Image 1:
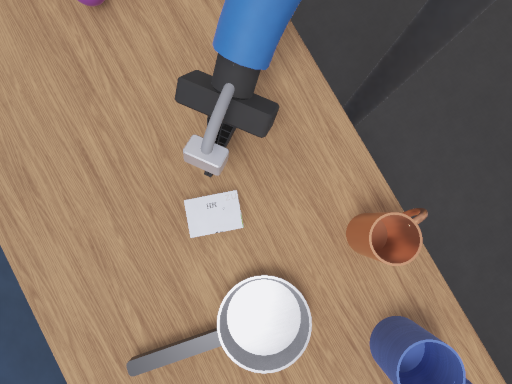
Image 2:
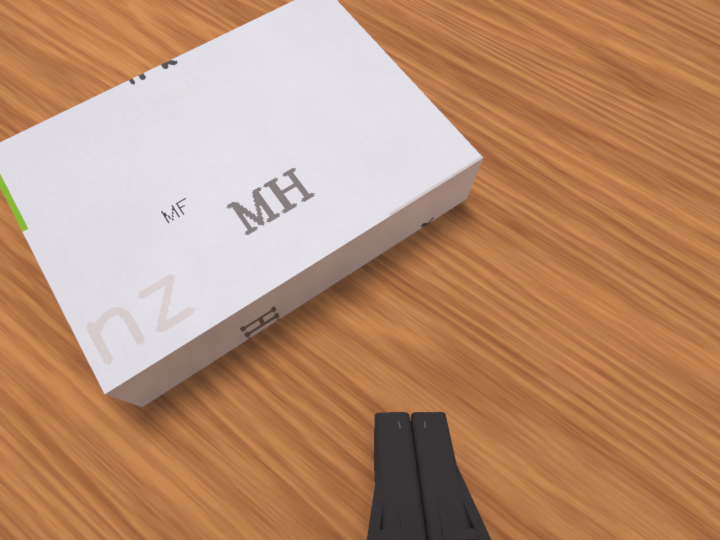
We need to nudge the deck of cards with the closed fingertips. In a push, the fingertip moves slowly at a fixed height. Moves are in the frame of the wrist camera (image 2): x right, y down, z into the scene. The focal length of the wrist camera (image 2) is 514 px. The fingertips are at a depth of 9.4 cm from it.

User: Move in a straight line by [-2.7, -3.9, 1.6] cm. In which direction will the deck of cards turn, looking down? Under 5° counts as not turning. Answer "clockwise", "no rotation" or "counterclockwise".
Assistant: no rotation

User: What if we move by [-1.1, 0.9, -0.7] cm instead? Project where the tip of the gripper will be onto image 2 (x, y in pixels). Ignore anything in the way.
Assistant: [348, 502]
